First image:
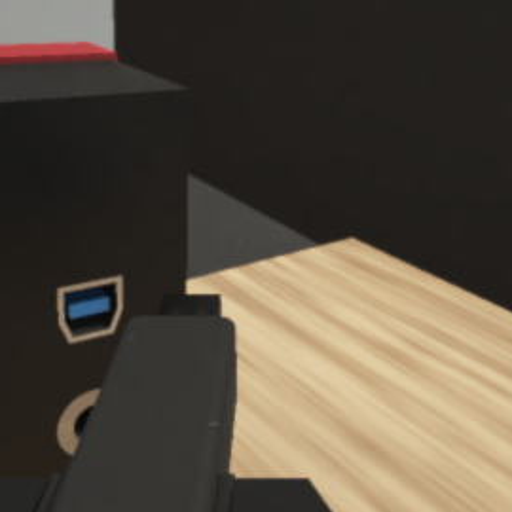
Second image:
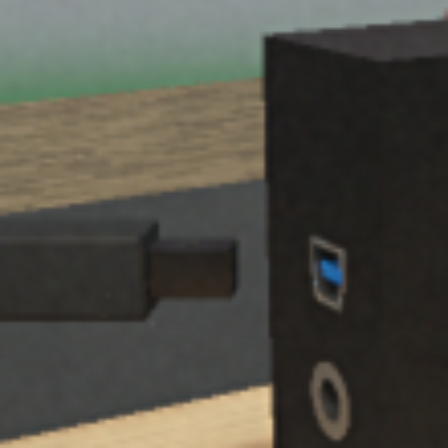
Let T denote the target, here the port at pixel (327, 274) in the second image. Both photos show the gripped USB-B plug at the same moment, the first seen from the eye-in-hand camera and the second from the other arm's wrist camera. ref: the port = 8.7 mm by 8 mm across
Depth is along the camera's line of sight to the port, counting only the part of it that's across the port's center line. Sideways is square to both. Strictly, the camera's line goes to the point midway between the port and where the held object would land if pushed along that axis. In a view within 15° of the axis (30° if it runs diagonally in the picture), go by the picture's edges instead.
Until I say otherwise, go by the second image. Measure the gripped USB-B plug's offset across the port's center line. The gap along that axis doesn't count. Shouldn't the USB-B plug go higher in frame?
No
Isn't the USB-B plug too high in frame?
Yes
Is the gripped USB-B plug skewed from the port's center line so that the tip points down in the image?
Yes
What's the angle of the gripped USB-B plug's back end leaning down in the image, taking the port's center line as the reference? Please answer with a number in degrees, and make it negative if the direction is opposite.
-9
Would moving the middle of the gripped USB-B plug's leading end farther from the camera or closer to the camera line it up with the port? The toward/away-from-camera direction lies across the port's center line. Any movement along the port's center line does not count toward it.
Farther
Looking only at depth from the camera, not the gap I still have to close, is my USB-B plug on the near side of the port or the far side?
It's on the near side.
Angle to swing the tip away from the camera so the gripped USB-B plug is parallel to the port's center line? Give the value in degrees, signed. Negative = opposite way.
32
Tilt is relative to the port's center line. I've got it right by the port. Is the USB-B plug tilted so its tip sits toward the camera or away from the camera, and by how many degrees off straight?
Tip toward the camera, 32°
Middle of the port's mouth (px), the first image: (91, 310)
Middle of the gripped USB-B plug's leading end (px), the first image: (193, 316)
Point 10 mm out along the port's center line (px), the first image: (113, 337)
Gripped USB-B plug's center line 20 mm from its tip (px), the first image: (174, 396)
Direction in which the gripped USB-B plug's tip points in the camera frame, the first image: [0.00, -0.24, 0.97]
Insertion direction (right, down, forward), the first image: [-0.54, -0.21, 0.81]
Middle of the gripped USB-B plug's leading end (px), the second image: (234, 269)
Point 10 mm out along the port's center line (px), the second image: (268, 283)
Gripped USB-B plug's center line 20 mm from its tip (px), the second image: (97, 268)
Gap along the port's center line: 19 mm
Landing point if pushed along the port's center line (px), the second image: (354, 251)
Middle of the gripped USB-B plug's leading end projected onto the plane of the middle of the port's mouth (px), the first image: (141, 267)
